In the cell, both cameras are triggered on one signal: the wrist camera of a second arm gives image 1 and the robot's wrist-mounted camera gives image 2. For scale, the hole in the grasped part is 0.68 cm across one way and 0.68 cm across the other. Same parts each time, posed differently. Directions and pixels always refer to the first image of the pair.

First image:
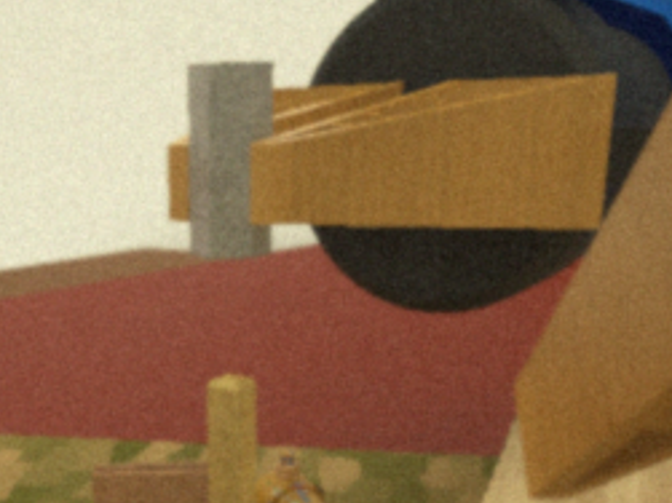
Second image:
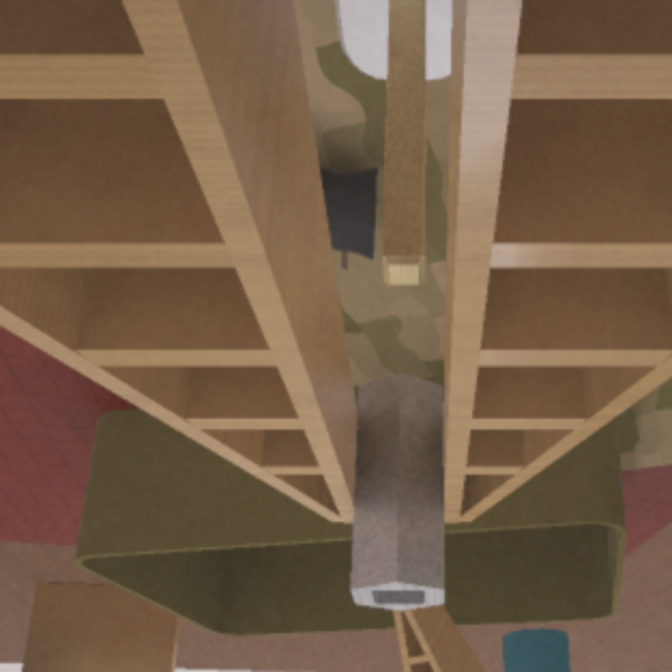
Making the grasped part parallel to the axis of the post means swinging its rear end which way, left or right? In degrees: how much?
0°
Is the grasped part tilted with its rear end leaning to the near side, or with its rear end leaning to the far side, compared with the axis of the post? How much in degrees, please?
0°
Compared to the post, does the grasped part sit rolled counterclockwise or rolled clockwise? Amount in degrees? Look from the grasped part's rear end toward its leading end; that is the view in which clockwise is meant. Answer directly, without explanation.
0°

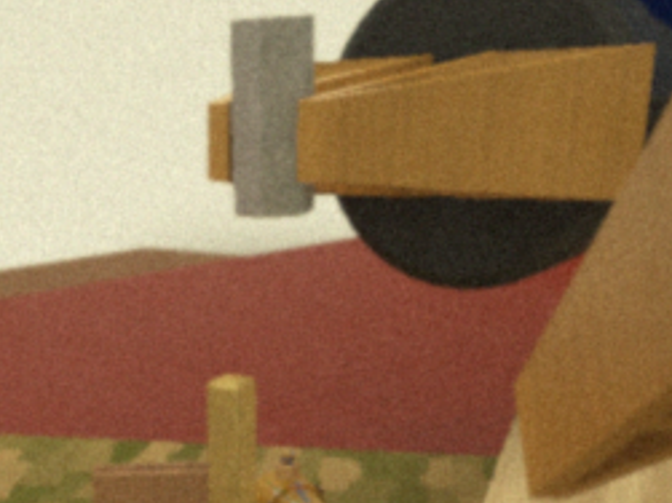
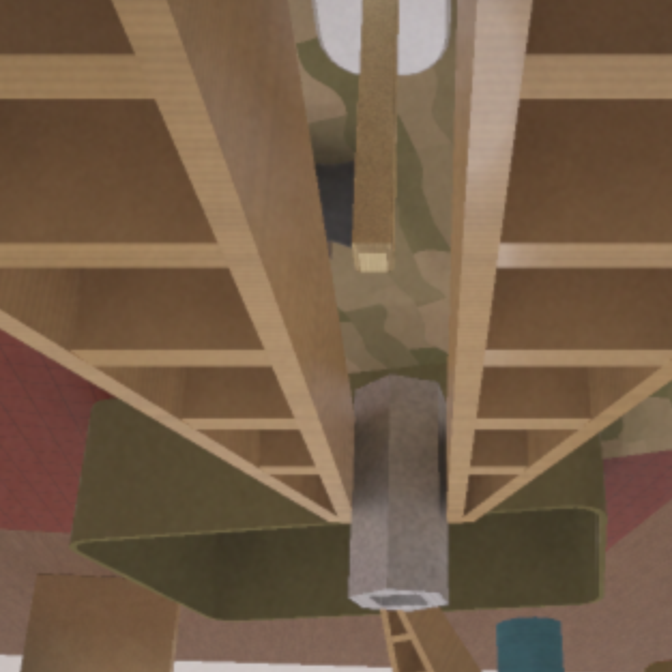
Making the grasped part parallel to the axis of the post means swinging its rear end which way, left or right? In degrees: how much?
Right, 1°
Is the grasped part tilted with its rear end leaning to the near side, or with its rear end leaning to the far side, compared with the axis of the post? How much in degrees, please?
Near side, 2°
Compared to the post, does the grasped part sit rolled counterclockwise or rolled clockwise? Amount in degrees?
Counterclockwise, 11°
